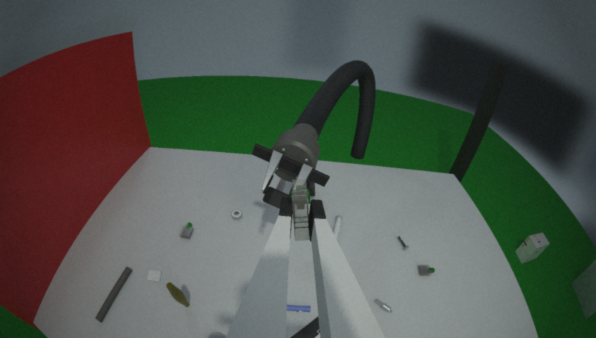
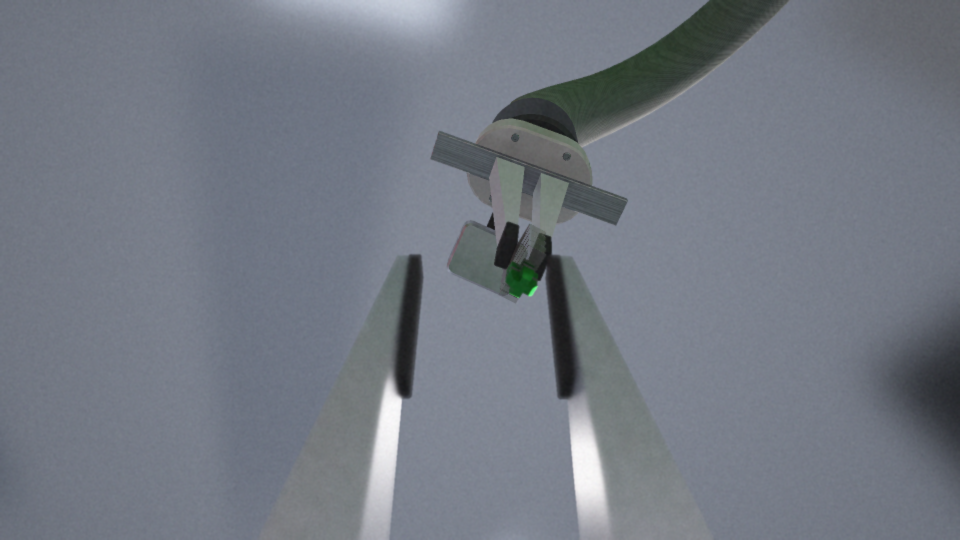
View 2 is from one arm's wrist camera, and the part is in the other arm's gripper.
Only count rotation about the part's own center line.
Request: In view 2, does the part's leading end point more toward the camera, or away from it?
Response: Toward

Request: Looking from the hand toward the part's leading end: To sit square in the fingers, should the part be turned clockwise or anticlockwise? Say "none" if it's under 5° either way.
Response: Clockwise

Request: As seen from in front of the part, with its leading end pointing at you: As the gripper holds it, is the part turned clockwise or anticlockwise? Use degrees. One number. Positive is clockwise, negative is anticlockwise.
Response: 9

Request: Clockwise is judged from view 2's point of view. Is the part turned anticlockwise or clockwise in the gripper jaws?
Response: Clockwise

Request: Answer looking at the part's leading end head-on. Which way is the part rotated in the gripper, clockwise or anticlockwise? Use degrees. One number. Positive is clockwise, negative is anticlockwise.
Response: 9
